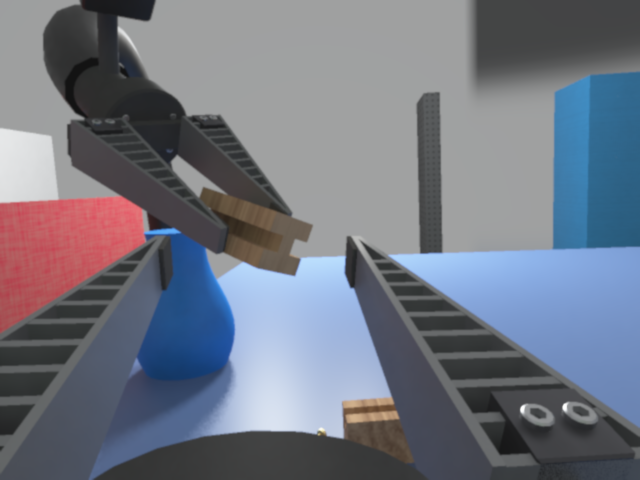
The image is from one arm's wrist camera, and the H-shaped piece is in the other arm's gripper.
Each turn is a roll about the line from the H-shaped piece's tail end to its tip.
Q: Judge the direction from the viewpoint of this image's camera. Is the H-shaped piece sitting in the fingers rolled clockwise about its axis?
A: yes
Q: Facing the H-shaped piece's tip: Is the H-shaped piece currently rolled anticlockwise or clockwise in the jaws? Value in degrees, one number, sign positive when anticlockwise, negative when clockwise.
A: -25
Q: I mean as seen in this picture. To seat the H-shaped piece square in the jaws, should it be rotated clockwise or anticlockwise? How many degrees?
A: anticlockwise, 25 degrees
